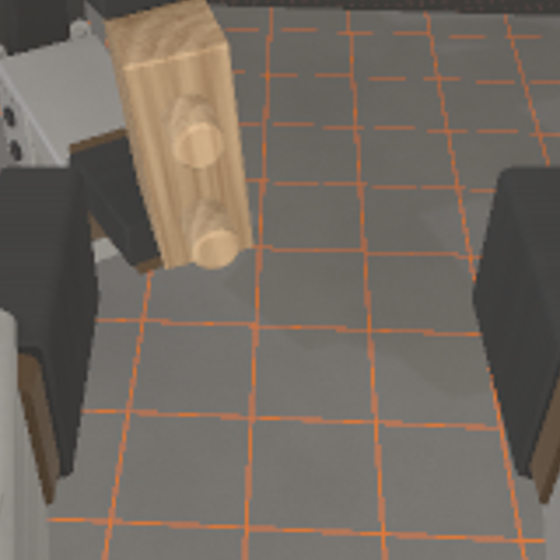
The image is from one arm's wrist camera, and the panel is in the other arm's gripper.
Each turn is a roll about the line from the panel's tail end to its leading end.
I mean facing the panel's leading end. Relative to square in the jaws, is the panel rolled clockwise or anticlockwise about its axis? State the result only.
Anticlockwise

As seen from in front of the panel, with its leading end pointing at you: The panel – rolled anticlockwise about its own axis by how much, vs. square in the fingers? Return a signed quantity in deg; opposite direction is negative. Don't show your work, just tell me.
6

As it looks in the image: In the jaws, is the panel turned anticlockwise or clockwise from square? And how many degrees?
Anticlockwise, 6°

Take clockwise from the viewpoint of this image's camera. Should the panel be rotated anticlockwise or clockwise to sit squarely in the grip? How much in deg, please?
Clockwise, 6°
